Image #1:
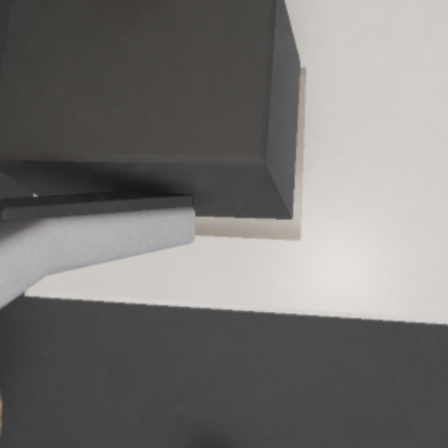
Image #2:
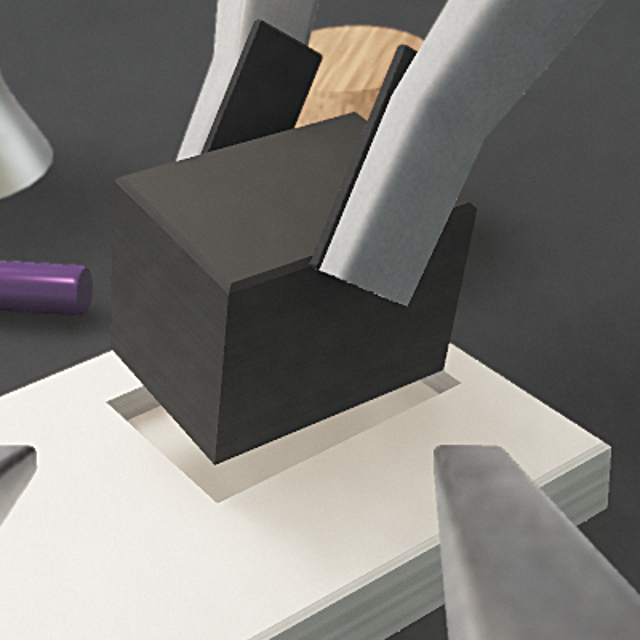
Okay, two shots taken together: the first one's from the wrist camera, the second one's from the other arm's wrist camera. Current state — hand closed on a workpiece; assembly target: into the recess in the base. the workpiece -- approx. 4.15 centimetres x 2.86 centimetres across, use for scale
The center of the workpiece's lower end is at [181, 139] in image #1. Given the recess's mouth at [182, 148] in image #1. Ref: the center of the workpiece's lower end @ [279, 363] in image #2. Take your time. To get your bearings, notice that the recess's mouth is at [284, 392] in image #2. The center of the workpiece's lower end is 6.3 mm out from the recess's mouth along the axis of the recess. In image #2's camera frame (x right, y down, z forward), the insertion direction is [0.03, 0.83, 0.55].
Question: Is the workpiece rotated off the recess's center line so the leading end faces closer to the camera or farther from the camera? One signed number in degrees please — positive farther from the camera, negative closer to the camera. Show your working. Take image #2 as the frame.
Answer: If it were straight, the workpiece would be seen about 56° from end-on
It's seen about 50° from end-on
Its rear end leans 56 - 50 = 6° closer to the camera, so its leading end points farther from the camera
Answer: +6
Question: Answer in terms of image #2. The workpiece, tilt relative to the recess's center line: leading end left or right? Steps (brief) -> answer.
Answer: Leading end at [279, 363]
30 mm back along its center line: [297, 199]
If it were straight, that would be at [263, 186]
The difference has a component of 32.7 px right
At about 7.19 px/mm, that's 32.7 / 7.19 = 4.5 mm
Its rear end leans asin(4.5 / 30) = 9° that way, so its leading end points left
Answer: Left
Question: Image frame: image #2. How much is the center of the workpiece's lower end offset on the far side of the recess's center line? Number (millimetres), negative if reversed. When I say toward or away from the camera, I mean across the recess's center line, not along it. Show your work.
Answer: Image #2: leading end at [279, 363], recess at [284, 392]
Image #1: leading end at [181, 139], recess at [182, 148]
Let g be the gap along the axis, d the offset away from image #2's camera, and s the offset to the right in image #2
s ≈ -0.4 mm
In image #2 it looks 4.4 mm out along the axis: 0.82 g + 0.58 d = 4.4
In image #1 it looks -1.3 mm across the axis (down is positive): 1.0 d + 0.06 s = -1.3
Solving: g = 6.3 mm, d = -1.3 mm
Answer: -1.3
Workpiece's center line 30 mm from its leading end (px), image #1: [131, 70]
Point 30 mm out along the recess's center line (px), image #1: [145, 119]
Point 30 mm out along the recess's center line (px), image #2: [269, 221]
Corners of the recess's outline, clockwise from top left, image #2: [105, 401], [338, 300], [461, 383], [217, 503]
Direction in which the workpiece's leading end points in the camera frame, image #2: [-0.13, 0.77, 0.63]
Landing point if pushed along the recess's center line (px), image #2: [282, 397]
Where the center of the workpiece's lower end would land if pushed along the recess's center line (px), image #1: [188, 144]
